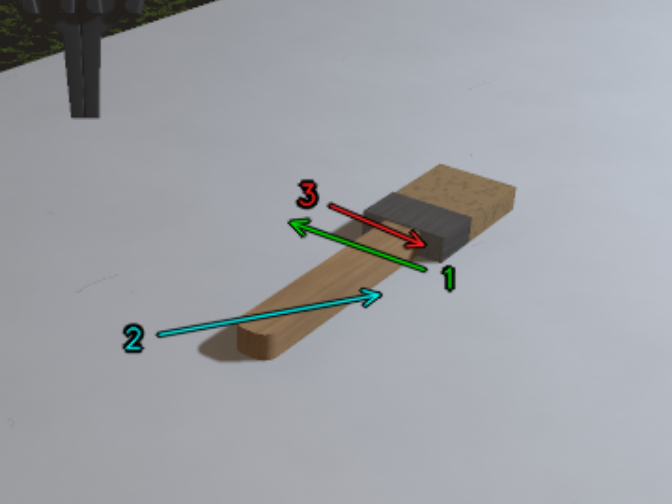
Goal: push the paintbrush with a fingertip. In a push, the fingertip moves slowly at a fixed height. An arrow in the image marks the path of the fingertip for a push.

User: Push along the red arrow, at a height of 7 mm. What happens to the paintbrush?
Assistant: It slides, and turns clockwise by about 20° (seen from above).
